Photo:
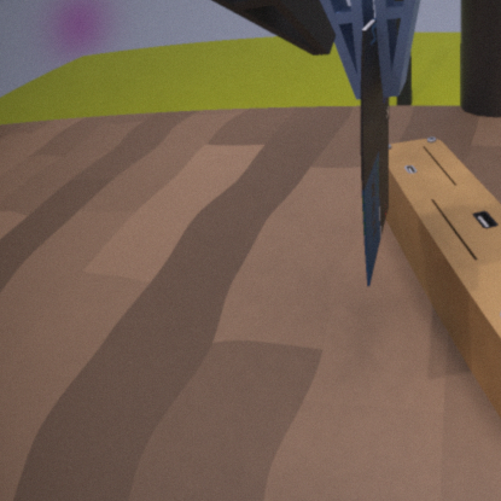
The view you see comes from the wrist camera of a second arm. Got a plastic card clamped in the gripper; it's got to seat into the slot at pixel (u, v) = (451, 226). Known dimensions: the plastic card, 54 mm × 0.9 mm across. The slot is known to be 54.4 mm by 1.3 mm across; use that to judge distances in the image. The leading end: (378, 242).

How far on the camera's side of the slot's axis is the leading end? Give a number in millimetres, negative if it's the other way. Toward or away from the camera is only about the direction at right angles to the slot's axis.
22.8
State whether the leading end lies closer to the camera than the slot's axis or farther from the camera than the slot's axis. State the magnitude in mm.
Closer, 22.8 mm
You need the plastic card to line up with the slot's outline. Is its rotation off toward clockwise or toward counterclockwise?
It's off toward clockwise.
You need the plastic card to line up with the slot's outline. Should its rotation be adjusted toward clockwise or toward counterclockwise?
It should be adjusted toward counterclockwise.
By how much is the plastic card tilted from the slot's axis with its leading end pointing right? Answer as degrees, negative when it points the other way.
-4
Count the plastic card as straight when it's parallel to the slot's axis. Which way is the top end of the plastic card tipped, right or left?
It's tipped right.
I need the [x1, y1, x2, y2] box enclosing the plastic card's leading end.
[367, 208, 388, 284]
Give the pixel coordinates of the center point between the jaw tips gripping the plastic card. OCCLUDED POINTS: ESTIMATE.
(381, 90)
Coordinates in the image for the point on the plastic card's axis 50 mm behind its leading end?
(376, 118)
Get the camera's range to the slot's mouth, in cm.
23.1 cm
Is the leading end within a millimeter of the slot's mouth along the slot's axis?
No
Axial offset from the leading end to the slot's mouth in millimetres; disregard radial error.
9.0 mm
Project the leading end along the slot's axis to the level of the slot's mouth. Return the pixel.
(381, 262)
